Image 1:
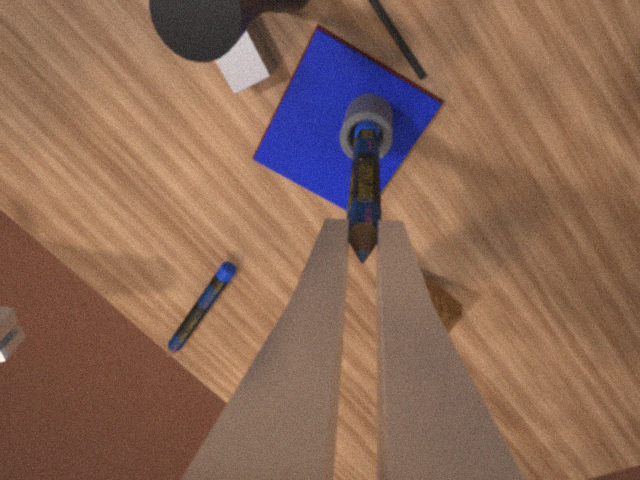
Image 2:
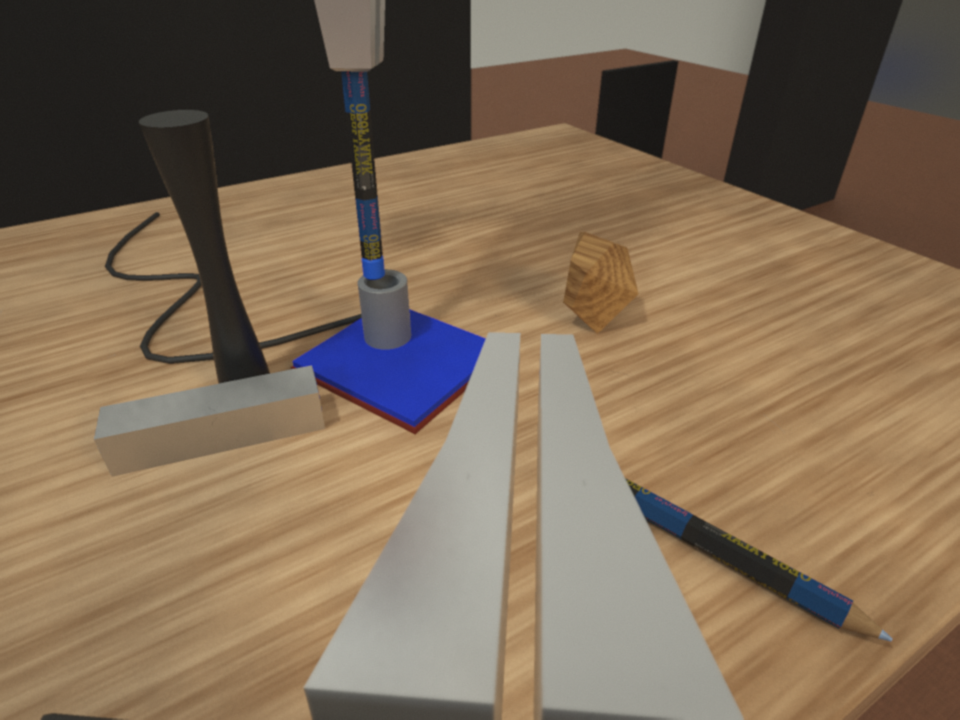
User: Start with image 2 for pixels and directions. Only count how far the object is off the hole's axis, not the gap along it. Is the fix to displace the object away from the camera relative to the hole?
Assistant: No
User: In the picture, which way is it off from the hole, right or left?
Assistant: left
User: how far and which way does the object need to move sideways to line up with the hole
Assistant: 4 mm right
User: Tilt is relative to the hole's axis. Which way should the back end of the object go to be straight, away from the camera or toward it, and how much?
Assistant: Toward the camera, 2 degrees.
